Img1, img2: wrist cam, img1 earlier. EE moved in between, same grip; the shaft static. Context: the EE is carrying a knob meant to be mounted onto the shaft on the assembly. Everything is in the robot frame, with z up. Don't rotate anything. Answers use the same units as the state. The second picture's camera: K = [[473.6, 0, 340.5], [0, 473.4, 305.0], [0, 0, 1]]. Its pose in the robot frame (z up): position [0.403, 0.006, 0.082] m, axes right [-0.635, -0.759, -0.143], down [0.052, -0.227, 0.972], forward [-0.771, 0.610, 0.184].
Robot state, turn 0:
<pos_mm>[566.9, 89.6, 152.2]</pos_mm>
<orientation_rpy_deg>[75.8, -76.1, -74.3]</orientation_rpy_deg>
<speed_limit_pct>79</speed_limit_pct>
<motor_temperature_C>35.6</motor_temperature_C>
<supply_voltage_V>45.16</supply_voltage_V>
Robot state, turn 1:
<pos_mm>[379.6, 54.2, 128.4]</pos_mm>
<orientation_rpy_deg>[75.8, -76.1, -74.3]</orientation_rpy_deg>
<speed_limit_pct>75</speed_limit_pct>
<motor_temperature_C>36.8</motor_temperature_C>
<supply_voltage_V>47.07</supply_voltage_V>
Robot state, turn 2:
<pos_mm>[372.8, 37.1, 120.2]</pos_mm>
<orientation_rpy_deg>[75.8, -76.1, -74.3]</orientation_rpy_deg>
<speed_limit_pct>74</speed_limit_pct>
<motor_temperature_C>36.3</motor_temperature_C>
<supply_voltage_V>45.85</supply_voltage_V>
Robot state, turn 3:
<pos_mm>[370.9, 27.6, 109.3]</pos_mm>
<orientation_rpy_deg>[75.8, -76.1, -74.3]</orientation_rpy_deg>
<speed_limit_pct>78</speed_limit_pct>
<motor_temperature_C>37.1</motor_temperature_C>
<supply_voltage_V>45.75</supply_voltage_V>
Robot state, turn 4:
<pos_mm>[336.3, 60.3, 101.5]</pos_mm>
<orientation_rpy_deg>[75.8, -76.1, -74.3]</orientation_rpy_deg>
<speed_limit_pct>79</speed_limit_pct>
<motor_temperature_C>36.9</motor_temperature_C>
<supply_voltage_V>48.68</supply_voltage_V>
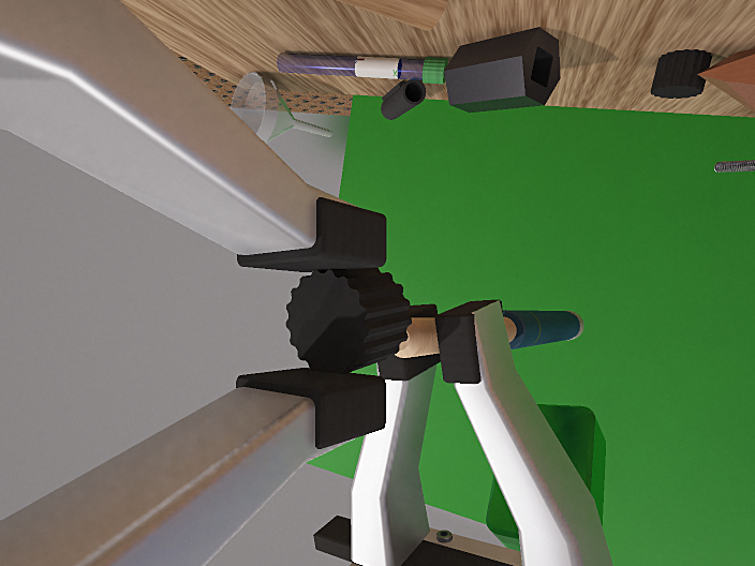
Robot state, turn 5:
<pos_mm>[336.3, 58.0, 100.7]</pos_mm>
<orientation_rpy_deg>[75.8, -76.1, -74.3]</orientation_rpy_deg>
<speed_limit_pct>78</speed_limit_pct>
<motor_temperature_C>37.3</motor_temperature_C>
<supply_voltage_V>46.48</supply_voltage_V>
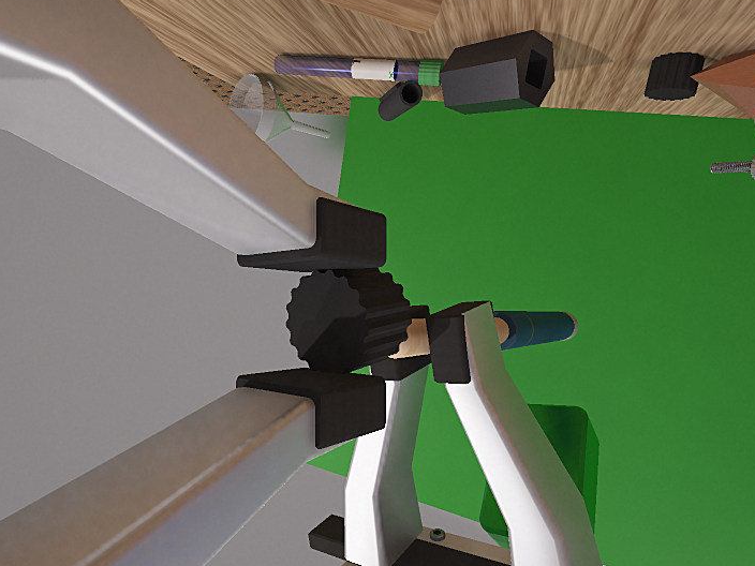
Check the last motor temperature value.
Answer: 37.3 C
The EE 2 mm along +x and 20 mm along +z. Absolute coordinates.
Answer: [338.3, 58.0, 120.7]
